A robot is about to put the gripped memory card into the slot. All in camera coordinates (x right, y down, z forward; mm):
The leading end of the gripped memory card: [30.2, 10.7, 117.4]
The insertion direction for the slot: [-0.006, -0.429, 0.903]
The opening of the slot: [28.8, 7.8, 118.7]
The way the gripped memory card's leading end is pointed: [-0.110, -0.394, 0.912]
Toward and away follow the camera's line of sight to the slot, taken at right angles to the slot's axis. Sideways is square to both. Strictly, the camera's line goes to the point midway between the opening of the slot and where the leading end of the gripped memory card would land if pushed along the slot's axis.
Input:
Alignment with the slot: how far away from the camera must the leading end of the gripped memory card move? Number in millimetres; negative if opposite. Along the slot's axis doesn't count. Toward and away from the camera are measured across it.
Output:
-2.5
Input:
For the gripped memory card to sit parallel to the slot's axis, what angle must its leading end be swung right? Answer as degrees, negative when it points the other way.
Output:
+6.3
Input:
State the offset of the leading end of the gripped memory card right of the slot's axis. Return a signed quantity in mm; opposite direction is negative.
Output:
+0.2
